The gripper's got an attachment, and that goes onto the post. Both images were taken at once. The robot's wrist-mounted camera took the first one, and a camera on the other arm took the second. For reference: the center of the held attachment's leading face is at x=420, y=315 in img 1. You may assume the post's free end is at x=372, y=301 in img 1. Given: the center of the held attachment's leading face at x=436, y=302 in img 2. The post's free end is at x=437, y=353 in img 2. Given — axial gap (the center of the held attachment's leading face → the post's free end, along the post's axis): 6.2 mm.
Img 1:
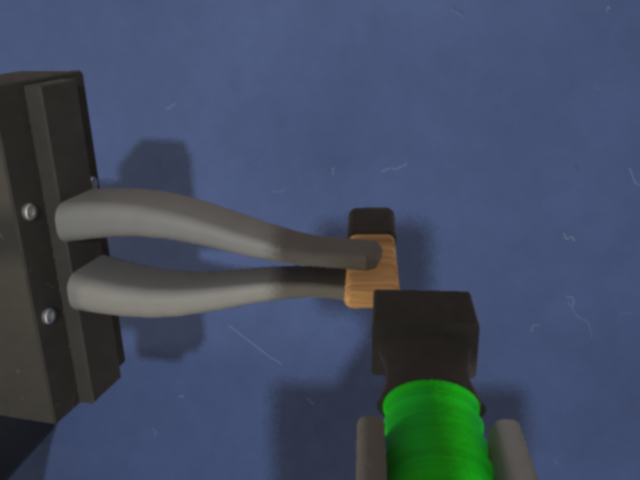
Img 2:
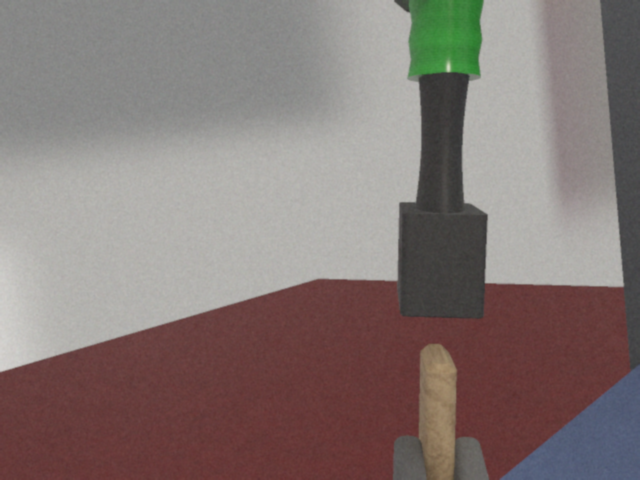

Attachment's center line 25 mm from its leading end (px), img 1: x=426, y=368
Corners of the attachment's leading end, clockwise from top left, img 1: x=373, y=288, x=470, y=291, x=467, y=341, x=372, y=338
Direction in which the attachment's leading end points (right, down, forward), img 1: [0.09, -0.35, 0.93]
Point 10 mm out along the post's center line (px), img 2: x=439, y=293
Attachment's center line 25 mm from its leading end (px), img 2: x=440, y=163
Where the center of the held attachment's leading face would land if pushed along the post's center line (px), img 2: x=435, y=335
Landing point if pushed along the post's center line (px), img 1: x=418, y=304
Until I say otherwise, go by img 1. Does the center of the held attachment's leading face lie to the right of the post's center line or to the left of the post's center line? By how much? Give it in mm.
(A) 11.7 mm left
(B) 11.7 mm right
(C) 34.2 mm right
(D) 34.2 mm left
B
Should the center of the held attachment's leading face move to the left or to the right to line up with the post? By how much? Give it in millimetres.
11.7 mm left
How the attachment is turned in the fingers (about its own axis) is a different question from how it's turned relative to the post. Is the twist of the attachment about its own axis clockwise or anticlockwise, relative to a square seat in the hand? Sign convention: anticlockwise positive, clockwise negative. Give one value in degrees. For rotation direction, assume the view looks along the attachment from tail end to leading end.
0
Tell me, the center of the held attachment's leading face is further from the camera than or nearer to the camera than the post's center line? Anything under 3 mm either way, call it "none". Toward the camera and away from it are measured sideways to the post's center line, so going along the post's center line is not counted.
none
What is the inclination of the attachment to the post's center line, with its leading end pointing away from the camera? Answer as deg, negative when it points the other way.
0
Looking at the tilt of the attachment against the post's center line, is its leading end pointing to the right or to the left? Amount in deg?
1° right
